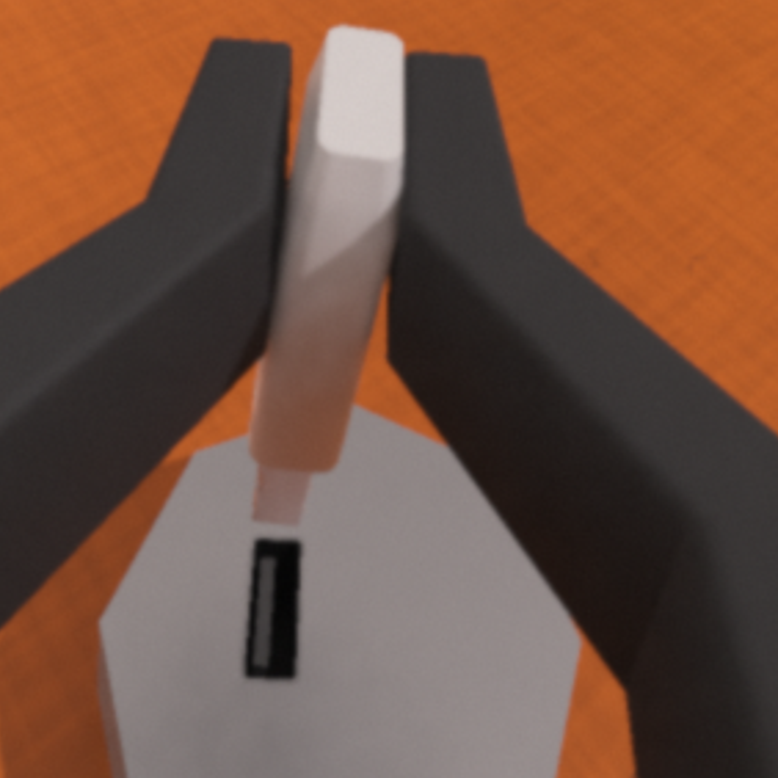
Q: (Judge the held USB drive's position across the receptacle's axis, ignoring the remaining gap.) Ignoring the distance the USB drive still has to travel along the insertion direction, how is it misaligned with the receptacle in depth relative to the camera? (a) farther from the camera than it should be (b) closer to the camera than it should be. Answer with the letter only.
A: a

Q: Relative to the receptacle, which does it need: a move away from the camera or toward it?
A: toward

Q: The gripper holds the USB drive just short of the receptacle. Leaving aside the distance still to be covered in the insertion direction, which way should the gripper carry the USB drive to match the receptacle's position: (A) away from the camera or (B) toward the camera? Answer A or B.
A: B

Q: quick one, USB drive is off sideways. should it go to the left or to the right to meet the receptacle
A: to the right

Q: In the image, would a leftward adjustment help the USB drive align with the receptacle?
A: No

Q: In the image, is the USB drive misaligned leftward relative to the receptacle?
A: Yes

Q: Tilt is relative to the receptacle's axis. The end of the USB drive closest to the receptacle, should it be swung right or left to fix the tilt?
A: It should be swung right.

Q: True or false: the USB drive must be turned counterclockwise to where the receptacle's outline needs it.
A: True

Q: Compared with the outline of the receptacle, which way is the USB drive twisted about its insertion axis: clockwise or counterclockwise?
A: It's twisted clockwise.
